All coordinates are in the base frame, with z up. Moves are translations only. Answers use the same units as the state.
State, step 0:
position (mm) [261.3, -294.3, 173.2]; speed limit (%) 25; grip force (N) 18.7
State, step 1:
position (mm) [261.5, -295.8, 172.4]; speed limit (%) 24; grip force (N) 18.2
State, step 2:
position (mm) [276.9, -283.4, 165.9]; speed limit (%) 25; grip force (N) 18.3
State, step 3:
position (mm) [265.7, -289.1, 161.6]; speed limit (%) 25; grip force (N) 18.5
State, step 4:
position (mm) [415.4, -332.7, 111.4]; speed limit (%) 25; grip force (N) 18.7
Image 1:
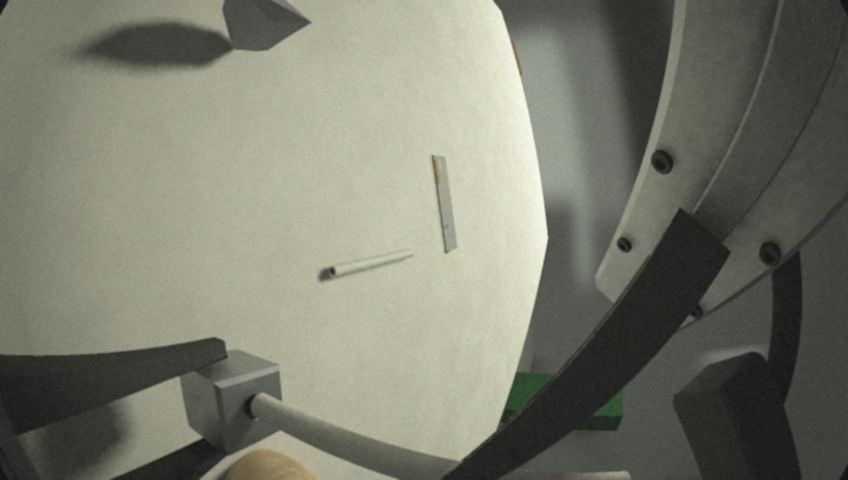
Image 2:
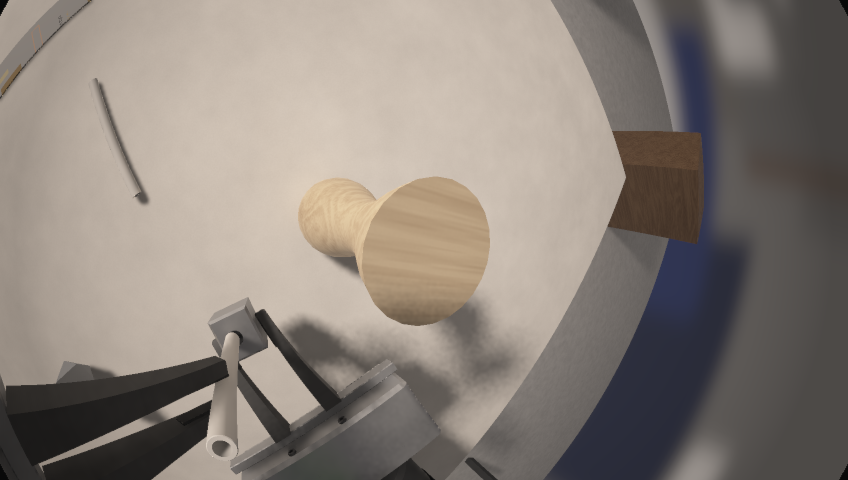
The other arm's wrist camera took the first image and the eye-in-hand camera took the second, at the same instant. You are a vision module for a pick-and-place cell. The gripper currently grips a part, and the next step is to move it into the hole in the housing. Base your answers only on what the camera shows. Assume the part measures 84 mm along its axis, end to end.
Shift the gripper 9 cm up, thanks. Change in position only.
[0.0, 0.0, 90.0]

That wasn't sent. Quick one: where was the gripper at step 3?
[265.7, -289.1, 161.6]
